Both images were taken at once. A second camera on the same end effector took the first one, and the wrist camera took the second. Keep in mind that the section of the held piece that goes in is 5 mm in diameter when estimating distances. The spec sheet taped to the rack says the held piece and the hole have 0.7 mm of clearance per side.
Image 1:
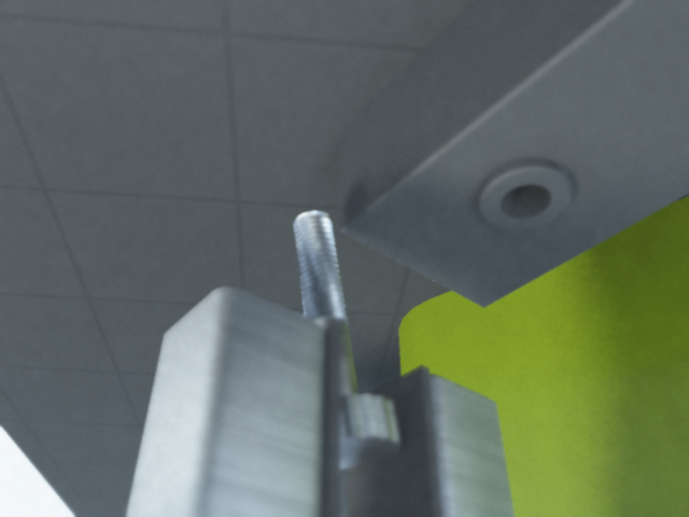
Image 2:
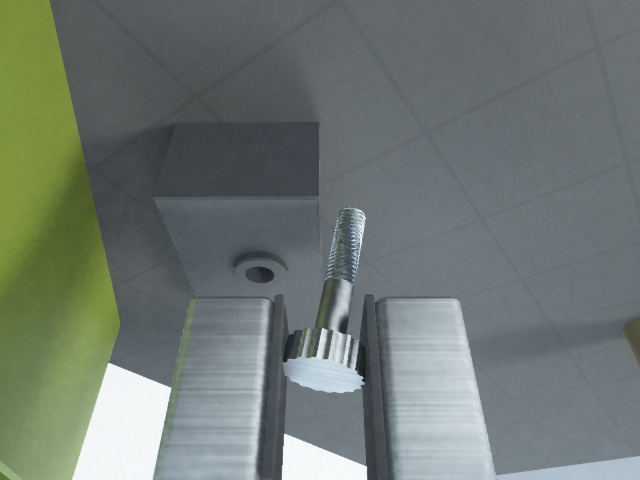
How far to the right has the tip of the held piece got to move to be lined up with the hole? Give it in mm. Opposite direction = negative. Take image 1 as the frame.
+27.2
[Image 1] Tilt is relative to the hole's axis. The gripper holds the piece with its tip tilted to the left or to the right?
The tip is tilted to the left.
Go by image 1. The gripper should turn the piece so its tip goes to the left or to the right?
So the tip goes to the right.
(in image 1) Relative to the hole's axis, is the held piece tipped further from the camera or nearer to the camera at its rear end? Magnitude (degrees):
Further, 7 degrees
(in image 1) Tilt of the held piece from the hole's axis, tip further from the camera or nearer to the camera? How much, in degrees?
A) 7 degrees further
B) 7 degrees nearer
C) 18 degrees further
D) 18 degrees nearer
B
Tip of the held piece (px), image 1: (312, 221)
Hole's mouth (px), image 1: (525, 202)
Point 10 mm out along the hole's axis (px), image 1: (540, 264)
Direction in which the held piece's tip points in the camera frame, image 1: [-0.14, -0.84, 0.53]
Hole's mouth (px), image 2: (259, 275)
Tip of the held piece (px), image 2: (352, 215)
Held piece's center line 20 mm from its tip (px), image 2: (333, 312)
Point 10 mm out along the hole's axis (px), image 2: (255, 316)
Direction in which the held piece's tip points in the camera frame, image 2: [0.18, -0.77, 0.61]
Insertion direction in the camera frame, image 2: [0.00, -0.77, 0.63]
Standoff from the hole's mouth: 0.5 mm
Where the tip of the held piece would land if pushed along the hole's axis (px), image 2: (351, 213)
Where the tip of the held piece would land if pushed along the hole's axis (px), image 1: (312, 218)
